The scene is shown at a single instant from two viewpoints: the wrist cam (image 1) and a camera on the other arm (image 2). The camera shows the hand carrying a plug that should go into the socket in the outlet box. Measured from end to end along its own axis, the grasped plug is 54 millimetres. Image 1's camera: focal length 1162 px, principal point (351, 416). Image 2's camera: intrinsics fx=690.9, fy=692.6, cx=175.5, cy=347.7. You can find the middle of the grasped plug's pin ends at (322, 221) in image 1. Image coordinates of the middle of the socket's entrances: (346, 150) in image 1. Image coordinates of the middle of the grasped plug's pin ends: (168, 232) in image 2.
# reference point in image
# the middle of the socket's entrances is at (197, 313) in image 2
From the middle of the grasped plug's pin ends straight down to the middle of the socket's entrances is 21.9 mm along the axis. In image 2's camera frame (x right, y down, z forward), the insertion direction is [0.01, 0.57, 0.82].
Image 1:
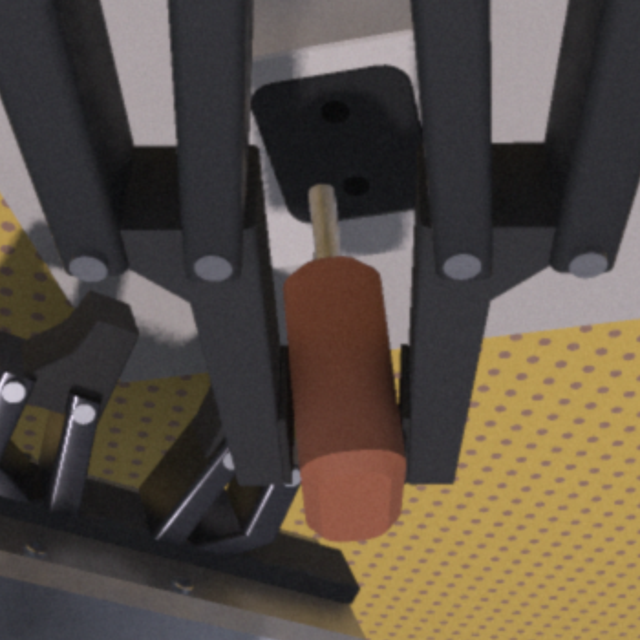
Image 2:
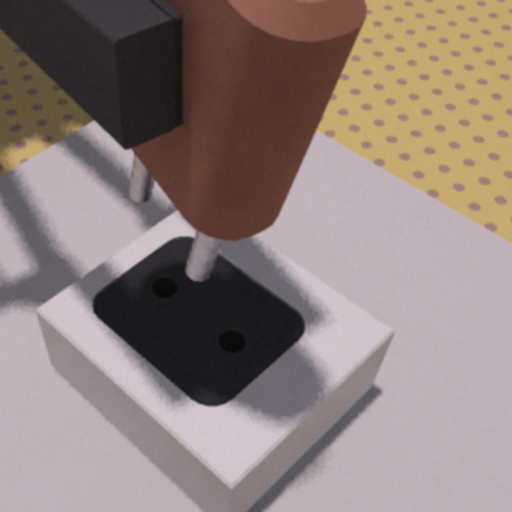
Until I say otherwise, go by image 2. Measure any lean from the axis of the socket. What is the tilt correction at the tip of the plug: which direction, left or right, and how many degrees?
Right, 10°
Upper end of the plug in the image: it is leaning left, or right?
right
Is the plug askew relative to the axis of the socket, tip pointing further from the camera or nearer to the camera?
further
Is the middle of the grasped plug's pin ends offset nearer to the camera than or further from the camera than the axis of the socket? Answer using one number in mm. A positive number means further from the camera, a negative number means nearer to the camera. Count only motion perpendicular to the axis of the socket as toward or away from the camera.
1
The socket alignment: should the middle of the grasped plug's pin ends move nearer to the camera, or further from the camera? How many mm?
1 mm nearer
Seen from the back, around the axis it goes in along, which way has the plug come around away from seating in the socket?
Clockwise
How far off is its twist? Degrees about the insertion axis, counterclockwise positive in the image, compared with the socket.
-11
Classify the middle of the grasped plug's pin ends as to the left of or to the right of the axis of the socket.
left
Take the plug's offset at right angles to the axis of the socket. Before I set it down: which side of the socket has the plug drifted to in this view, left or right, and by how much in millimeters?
Left, 5 millimeters
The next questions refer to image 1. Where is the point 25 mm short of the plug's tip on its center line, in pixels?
(336, 347)
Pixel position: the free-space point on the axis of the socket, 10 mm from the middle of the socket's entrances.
(345, 188)
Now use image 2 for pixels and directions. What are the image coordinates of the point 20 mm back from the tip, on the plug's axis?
(188, 147)
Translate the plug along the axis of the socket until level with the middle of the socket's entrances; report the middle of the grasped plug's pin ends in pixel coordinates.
(170, 309)
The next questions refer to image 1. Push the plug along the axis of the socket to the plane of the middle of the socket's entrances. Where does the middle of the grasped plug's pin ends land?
(324, 135)
